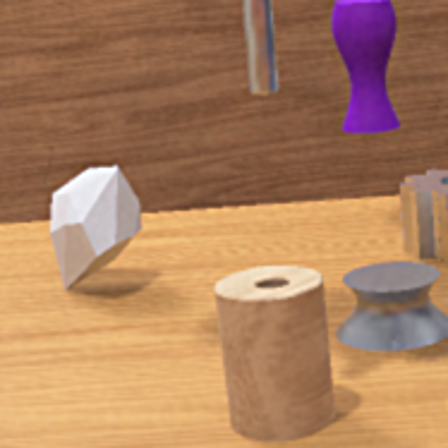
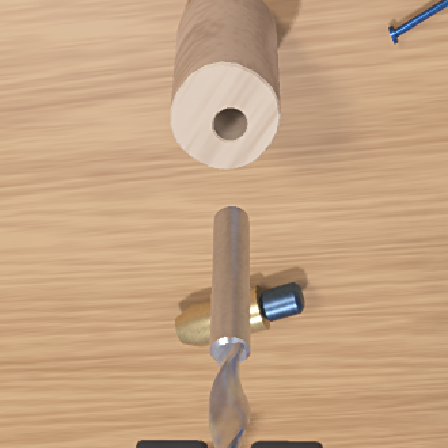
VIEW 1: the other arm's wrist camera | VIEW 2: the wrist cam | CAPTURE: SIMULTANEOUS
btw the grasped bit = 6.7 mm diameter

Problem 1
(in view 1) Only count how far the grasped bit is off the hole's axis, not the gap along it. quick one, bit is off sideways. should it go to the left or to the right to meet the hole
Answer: to the left
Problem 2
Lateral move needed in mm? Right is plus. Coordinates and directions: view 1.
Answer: -2.1 mm
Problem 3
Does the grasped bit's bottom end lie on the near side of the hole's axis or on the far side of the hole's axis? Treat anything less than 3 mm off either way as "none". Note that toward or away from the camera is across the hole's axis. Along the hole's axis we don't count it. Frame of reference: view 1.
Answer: far side
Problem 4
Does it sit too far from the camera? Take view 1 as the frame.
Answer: Yes.
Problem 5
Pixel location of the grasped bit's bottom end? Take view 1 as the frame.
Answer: (264, 92)
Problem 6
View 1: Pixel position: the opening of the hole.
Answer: (272, 282)
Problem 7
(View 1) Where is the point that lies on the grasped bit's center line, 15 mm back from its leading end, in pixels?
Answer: (258, 26)
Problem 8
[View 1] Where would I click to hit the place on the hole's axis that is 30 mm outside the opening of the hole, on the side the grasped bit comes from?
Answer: (260, 153)
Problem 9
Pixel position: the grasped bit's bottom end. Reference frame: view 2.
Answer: (231, 219)
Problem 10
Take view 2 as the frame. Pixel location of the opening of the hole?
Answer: (230, 125)
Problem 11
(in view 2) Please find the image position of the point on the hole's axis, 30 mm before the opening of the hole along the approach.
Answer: (229, 212)
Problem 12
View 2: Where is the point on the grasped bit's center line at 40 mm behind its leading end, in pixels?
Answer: (229, 387)
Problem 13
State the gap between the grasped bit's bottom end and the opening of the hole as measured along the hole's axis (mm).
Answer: 42.1 mm
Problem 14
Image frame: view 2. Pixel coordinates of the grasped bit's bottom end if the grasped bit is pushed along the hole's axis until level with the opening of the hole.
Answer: (232, 90)
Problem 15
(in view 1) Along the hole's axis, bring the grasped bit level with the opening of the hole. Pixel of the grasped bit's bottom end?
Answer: (281, 271)
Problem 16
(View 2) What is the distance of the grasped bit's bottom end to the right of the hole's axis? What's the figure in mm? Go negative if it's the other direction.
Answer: 0.4
